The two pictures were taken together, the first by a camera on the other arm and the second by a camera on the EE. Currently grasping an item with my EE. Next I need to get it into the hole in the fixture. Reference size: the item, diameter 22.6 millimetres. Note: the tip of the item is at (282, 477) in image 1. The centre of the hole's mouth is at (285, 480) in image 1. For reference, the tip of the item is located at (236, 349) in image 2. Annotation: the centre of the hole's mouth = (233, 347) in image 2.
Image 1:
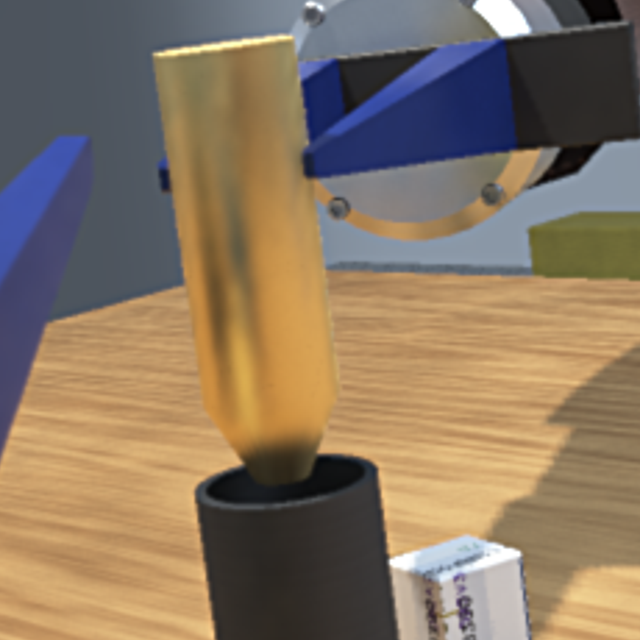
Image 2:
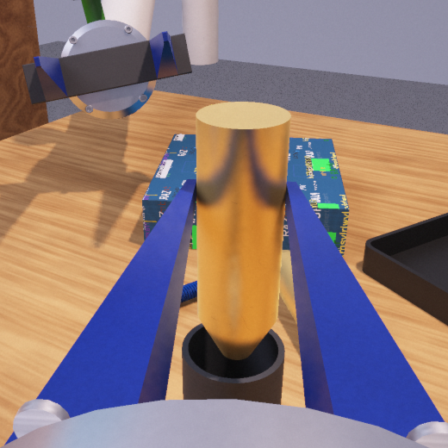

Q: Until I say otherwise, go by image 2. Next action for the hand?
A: It's lined up and straight, so guide it straight in.
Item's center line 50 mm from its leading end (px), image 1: (241, 175)
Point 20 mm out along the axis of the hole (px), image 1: (269, 360)
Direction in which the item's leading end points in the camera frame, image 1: [0.13, 0.98, 0.14]
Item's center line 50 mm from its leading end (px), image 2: (240, 193)
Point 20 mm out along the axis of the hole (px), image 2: (234, 290)
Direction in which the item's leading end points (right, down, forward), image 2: [0.01, 0.90, 0.44]
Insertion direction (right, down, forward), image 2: [0.01, 0.90, 0.44]
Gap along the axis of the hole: 0.2 mm
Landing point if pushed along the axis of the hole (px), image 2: (236, 350)
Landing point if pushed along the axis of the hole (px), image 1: (282, 477)
